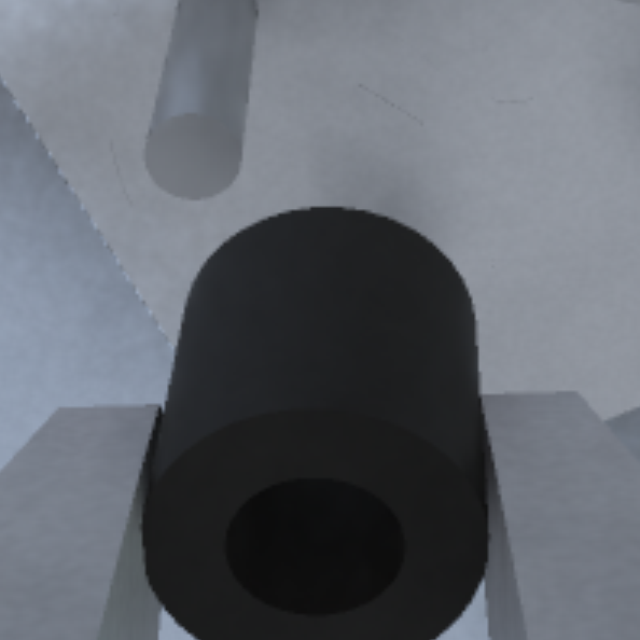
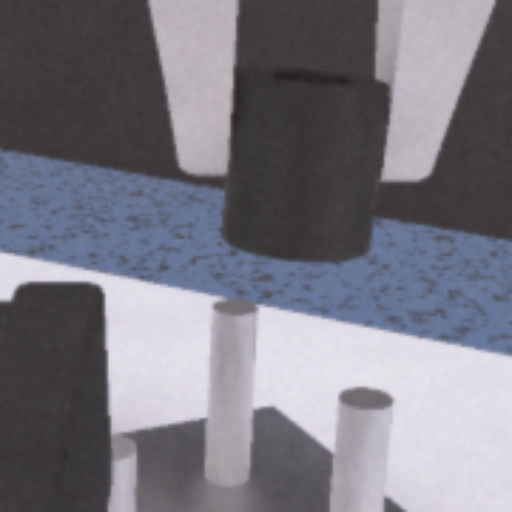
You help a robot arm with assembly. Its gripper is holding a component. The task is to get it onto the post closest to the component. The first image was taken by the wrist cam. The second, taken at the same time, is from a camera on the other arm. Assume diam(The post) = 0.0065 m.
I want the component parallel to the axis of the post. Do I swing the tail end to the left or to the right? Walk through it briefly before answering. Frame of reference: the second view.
Leading end at [295, 242]
10 mm back along its center line: [303, 156]
If it were straight, that would be at [300, 157]
The difference has a component of 2.7 px to the right
At about 8.97 px/mm, that's 2.7 / 8.97 = 0.3 mm
Its tail end leans asin(0.3 / 10) = 2° that way, so its leading end points to the left
Answer: left
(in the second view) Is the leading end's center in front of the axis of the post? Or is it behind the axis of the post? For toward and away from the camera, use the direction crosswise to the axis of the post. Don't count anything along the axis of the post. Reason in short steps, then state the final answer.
The second view: leading end at [295, 242], post at [366, 398]
The first view: leading end at [330, 329], post at [193, 157]
Let g be the gap along the axis, d the offset away from the second view's camera, and s the offset to the right in the second view
s ≈ -9.5 mm
In the second view it looks 16.8 mm out along the axis: 0.91 g + 0.41 d + 0.01 s = 16.8
In the first view it looks 8.7 mm out along the axis: 0.45 g + 0.89 d + 0.05 s = 8.7
Solving: g = 18.0 mm, d = 1.2 mm
Answer: behind
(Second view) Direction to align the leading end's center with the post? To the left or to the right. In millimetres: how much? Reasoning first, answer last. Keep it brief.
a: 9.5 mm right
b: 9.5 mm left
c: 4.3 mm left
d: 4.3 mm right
Leading end at [295, 242], post at [366, 398]
Gap along the axis ≈ 18.0 mm
Pushed straight on, it lands at [285, 387]
Its miss has a component of 80.8 px to the left
Scale that way ≈ 8.5 px/mm
Offset = 80.8 / 8.5 = 9.5 mm
Answer: a
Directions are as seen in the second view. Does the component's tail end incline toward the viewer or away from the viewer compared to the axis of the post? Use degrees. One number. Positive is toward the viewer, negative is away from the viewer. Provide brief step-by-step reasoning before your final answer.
Leading end at [295, 242]
10 mm back along its center line: [303, 156]
If it were straight, that would be at [300, 157]
The difference has a component of 1.1 px away from the viewer
At about 2.07 px/mm, that's 1.1 / 2.07 = 0.5 mm
Its tail end leans asin(0.5 / 10) = 3° that way, so its leading end points toward the viewer
Answer: -3
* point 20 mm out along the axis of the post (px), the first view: [166, 314]
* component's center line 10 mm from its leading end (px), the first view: [323, 436]
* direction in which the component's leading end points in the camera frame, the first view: [-0.04, -0.47, 0.88]
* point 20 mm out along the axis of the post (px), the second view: [380, 235]
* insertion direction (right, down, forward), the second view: [-0.04, 0.94, 0.33]
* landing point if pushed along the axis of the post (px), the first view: [331, 187]
